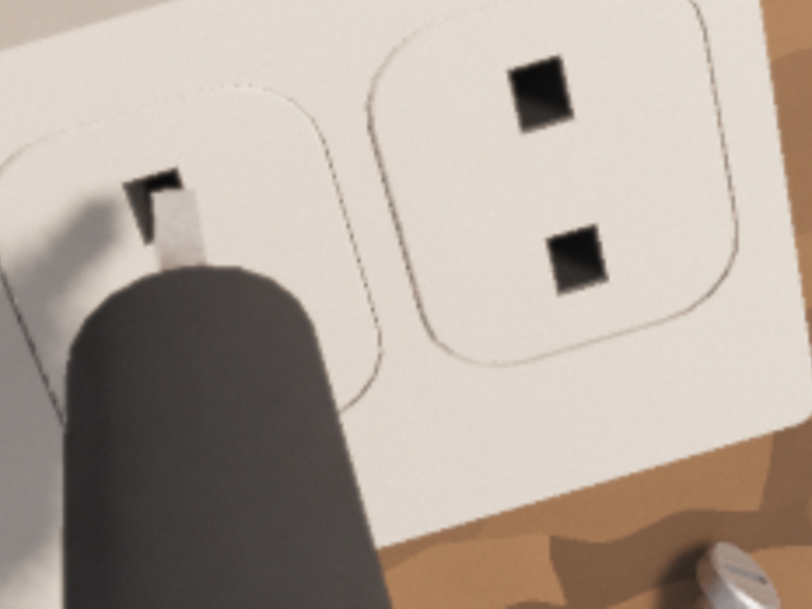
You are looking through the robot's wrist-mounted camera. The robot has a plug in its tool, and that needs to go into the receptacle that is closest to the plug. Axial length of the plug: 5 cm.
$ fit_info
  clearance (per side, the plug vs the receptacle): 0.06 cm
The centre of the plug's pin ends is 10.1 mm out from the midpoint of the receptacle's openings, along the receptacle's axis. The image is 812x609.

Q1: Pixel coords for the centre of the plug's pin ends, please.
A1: (176, 314)
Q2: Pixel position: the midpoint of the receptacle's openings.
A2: (189, 288)
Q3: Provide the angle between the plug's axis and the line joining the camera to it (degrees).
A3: 40.7°
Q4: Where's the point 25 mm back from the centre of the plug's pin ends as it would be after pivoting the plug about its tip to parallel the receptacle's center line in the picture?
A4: (192, 560)
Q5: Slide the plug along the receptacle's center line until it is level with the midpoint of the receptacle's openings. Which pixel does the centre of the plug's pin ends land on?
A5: (171, 243)
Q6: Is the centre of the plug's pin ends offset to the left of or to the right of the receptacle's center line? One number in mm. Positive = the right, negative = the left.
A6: -2
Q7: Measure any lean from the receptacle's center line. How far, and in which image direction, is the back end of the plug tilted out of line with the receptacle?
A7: 2.0° to the right
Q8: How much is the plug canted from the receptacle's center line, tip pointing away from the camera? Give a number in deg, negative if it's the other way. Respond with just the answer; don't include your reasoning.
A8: 1.7
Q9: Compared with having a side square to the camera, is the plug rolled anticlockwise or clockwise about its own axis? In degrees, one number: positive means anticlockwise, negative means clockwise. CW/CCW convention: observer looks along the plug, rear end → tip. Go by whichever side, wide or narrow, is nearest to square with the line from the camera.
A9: -4.4
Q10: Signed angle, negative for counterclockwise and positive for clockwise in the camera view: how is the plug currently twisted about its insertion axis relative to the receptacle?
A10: 15.2°
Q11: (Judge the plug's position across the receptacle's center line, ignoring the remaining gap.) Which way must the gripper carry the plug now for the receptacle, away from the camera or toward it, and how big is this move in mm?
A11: Away from the camera, 6 mm.
